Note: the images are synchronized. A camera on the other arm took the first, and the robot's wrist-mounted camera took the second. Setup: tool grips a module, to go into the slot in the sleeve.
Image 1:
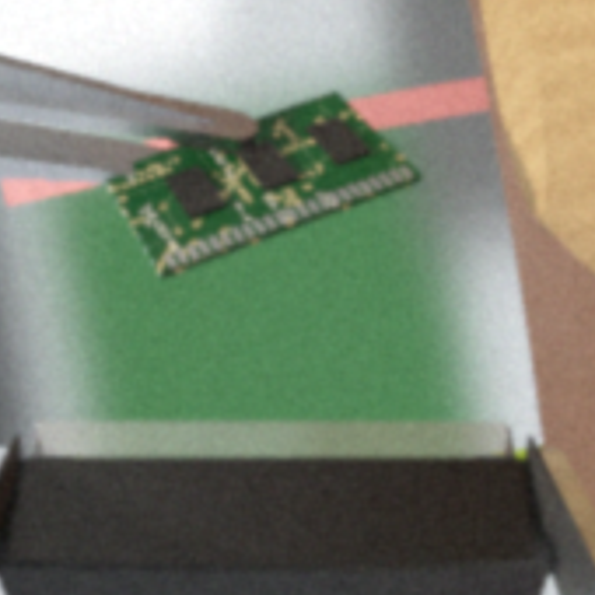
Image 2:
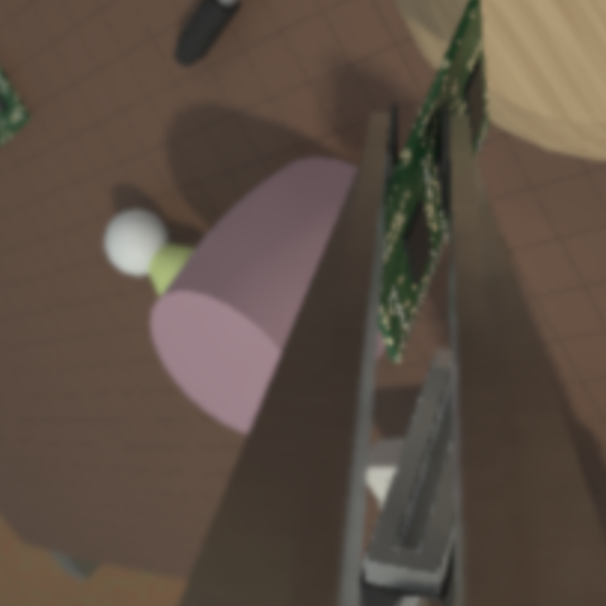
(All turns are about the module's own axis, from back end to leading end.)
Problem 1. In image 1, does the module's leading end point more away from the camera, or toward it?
toward

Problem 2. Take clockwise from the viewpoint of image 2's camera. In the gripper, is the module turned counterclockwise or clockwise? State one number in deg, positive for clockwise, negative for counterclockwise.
18.4

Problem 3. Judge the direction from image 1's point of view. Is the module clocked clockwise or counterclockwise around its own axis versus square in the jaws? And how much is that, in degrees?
counterclockwise, 18.4°

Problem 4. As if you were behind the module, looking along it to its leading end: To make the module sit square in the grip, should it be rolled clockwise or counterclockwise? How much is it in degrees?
counterclockwise, 18.4°
